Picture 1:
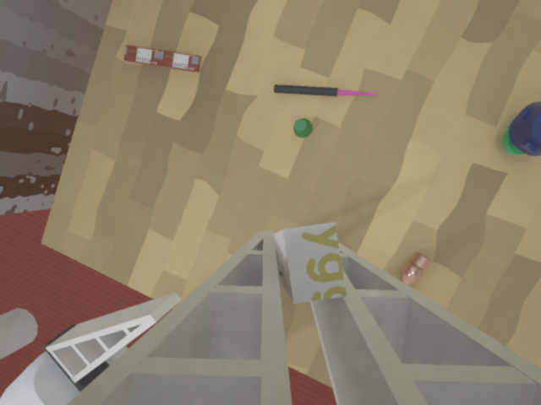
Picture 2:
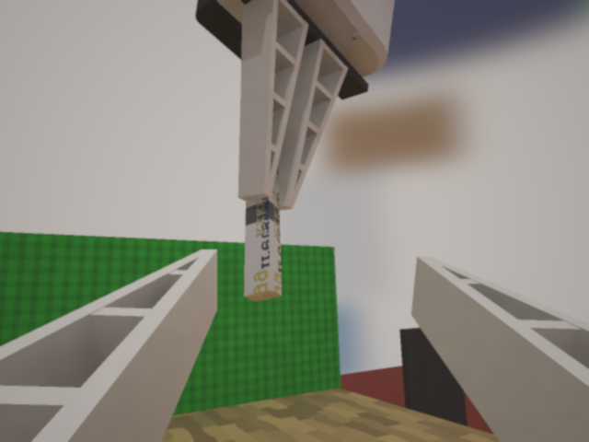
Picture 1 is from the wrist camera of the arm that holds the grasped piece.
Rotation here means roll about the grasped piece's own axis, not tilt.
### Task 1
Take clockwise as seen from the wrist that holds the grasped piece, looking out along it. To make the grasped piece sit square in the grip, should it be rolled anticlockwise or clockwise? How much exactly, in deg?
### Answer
Clockwise, 10°

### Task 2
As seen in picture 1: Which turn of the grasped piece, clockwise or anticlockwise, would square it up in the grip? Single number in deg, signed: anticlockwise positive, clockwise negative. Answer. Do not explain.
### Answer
-10

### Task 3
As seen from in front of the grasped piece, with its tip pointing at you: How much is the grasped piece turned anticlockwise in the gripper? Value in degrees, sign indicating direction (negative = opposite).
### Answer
-10
